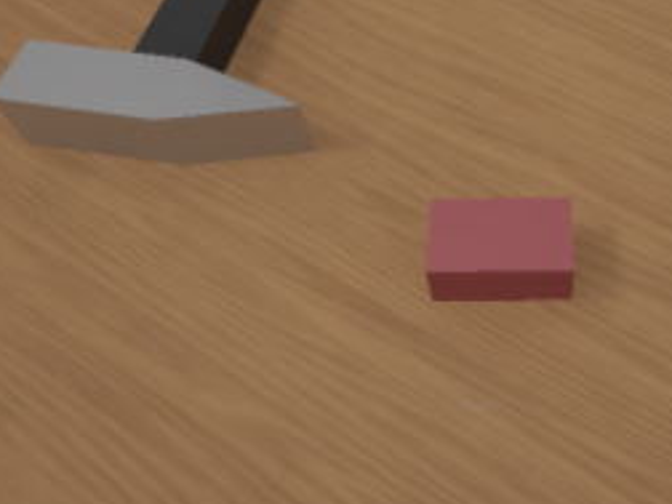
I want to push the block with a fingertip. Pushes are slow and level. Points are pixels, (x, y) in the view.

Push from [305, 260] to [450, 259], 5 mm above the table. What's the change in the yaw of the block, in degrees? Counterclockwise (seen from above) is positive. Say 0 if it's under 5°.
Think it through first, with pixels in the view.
In the view, it goes mostly right.
The center of mass is at [501, 249]. Projected to the push's height, it's at [502, 258].
The push's line passes through the center of mass.
Pushing right, through the center of mass, slides it with almost no turn.
Answer: 0
